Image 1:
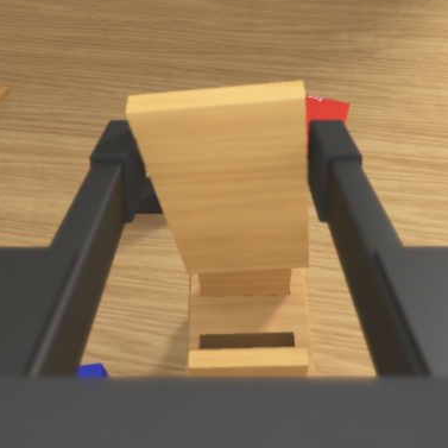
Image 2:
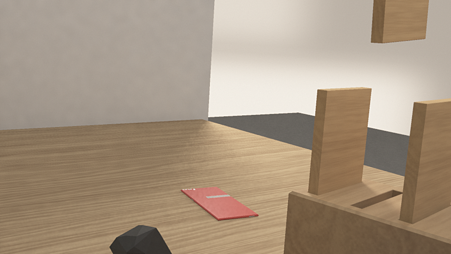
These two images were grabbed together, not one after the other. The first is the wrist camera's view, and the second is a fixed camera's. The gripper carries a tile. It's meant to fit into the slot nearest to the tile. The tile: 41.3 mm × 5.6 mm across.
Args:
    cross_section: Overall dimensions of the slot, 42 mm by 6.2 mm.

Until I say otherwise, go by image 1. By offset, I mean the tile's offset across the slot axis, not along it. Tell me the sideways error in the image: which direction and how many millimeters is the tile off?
Right, 0.9 mm
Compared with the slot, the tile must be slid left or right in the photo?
Left
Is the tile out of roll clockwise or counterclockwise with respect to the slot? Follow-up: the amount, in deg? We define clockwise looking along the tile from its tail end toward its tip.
0.4° clockwise
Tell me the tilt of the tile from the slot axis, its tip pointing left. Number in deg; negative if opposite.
-5.0
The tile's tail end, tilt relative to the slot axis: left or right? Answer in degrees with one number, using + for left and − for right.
5.0
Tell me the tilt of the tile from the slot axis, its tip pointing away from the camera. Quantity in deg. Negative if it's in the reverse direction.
0.3
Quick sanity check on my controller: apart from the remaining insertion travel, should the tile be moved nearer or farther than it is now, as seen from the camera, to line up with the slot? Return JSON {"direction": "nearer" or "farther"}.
{"direction": "farther"}
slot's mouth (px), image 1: [246, 340]
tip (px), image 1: [247, 263]
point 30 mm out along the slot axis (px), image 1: [246, 313]
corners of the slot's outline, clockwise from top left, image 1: [199, 334], [293, 332], [294, 346], [199, 348]
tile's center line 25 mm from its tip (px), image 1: [240, 226]
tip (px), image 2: [399, 40]
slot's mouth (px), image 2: [378, 198]
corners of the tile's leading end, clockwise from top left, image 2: [370, 42], [414, 38], [425, 39], [382, 43]
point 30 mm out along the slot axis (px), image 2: [385, 137]
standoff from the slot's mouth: 74.7 mm
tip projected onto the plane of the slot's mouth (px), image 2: [381, 198]
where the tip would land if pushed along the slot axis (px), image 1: [248, 342]
